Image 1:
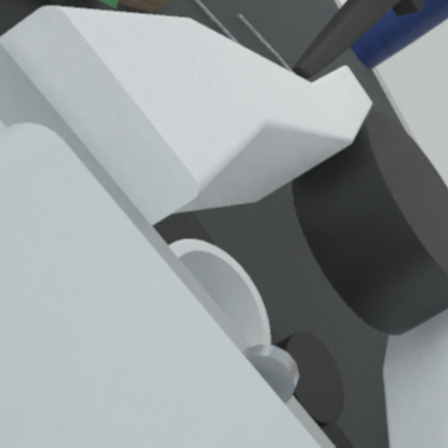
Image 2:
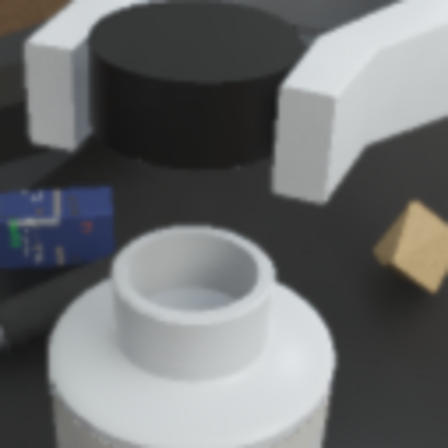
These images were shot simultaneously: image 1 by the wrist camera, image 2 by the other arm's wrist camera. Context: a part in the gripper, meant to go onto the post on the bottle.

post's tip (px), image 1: (218, 310)
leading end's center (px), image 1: (356, 242)
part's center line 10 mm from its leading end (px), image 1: (399, 215)
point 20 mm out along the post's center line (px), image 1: (299, 263)
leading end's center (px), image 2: (191, 118)
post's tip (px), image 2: (192, 270)
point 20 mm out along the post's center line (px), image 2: (194, 184)
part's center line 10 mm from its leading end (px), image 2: (194, 69)
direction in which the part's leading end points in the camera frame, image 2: [-0.07, 0.76, 0.64]
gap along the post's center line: 33.0 mm
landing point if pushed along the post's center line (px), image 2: (188, 264)
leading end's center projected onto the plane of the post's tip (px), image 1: (220, 321)
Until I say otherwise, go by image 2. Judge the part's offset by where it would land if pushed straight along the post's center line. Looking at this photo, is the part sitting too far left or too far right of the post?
It's sitting too far left.
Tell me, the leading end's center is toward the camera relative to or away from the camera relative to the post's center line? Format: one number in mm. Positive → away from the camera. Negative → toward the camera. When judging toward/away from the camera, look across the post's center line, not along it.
2.0
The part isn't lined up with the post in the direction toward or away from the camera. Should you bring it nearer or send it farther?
Nearer
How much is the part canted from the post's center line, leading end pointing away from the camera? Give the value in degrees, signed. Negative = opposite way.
0.5
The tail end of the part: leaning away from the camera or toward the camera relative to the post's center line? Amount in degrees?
0.5 degrees toward
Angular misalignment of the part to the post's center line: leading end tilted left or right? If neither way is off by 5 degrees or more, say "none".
none
